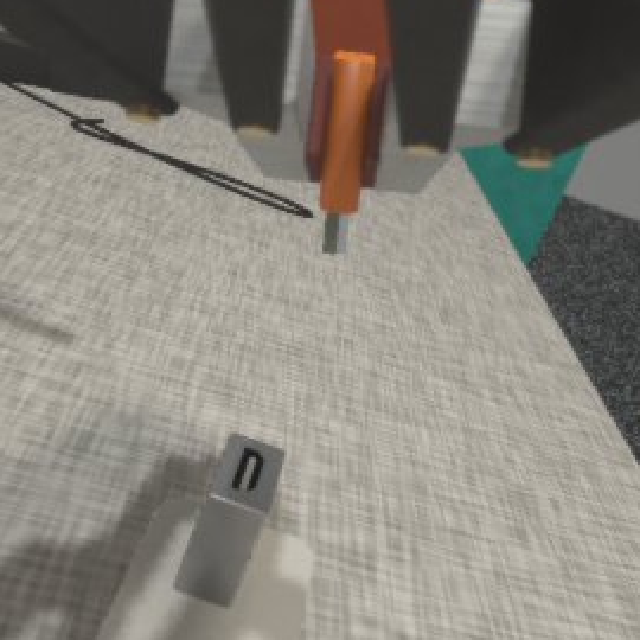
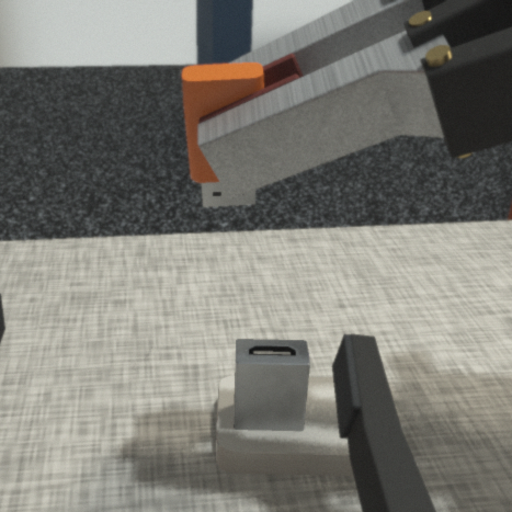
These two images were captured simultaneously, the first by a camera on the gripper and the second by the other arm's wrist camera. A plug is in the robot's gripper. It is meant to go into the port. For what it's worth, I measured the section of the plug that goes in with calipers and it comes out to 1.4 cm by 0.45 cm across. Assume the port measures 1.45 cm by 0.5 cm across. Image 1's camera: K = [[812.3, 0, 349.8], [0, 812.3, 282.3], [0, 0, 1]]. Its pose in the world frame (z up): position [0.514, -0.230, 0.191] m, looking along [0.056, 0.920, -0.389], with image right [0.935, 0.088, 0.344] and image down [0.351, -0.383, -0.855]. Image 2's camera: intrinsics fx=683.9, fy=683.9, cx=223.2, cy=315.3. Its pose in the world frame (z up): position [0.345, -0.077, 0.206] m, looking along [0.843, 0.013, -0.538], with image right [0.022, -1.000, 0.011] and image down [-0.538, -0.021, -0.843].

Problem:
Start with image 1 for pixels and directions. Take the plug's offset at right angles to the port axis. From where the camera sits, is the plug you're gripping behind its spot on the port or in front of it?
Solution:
Behind
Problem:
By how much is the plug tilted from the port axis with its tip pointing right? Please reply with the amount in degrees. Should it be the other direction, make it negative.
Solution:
+14
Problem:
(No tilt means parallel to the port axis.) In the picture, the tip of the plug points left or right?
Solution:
right
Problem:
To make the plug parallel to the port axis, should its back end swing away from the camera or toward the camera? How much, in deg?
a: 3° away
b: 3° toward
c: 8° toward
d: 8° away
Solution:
b
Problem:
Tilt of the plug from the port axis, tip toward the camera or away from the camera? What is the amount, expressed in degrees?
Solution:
toward, 3°
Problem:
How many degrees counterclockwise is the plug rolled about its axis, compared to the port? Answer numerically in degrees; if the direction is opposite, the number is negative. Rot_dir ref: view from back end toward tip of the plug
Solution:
+2
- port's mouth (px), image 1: (249, 470)
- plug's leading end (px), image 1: (335, 244)
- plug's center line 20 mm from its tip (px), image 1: (345, 147)
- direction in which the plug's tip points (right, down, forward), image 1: [-0.11, 0.93, 0.34]
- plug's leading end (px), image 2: (229, 201)
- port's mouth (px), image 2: (272, 350)
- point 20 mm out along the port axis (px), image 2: (275, 295)
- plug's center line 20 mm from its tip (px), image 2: (225, 136)
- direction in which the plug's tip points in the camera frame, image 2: [0.05, 0.68, 0.73]
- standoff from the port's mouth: 49.1 mm
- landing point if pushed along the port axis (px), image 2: (226, 349)
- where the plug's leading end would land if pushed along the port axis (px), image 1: (262, 433)
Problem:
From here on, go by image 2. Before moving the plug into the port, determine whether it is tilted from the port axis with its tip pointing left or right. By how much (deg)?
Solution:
right, 3°
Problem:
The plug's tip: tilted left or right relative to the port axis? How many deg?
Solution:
right, 3°
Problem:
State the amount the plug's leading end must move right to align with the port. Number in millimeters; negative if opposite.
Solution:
+14.1
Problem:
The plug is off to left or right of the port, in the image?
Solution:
Left
